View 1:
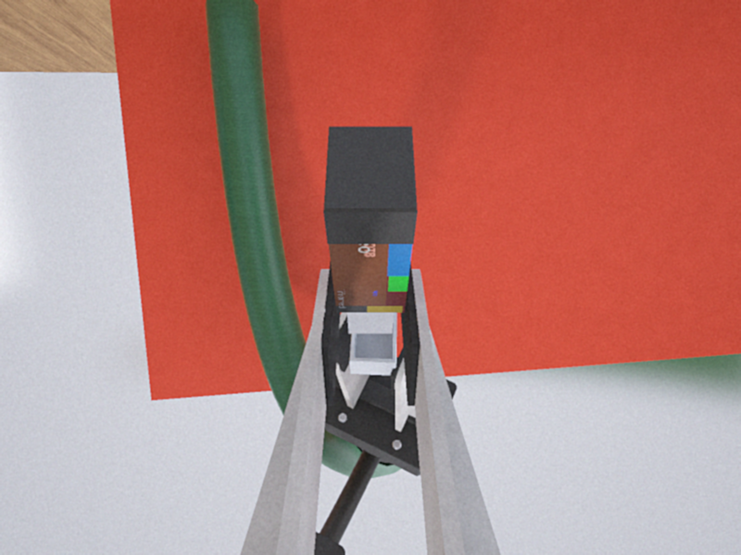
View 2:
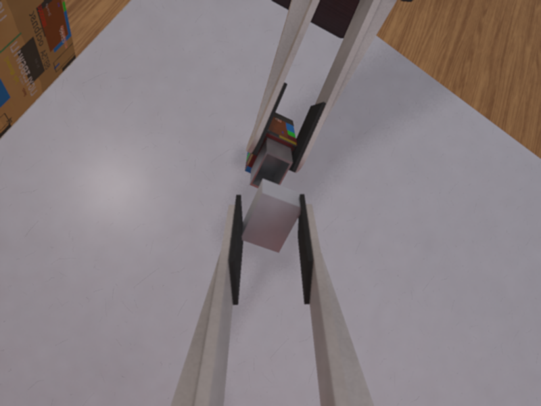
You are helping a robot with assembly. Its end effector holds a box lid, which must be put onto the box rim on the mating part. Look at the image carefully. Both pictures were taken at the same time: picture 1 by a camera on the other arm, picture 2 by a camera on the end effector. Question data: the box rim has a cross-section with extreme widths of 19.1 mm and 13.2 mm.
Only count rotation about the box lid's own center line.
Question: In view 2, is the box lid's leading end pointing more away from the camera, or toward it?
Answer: Away
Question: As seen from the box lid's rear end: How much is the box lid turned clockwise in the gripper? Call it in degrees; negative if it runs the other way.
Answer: 24
